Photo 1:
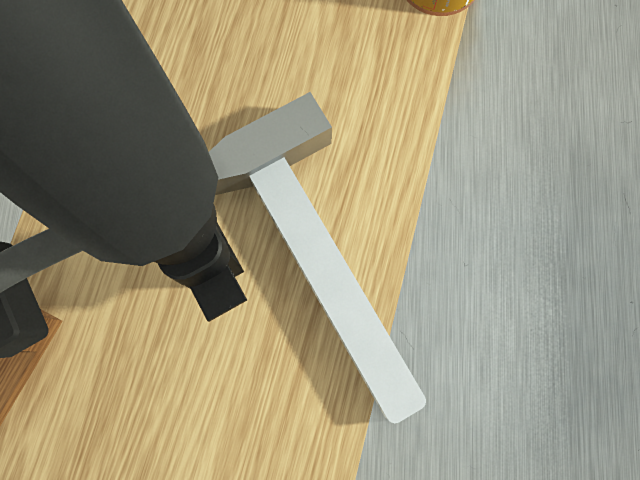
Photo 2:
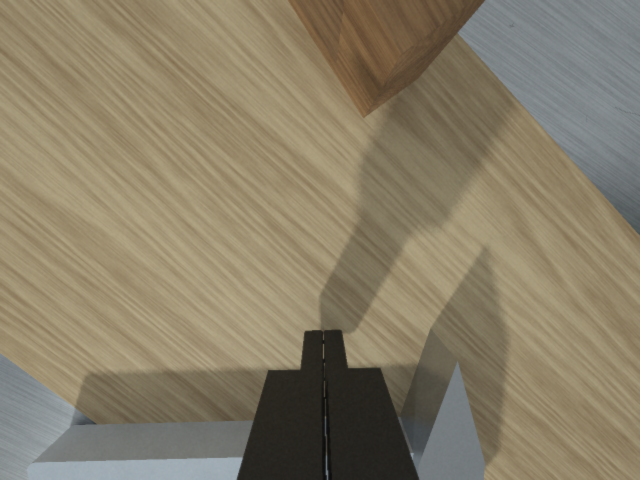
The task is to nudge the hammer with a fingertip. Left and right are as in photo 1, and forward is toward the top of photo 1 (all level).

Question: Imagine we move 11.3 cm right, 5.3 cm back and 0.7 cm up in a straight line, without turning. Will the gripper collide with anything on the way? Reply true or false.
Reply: true
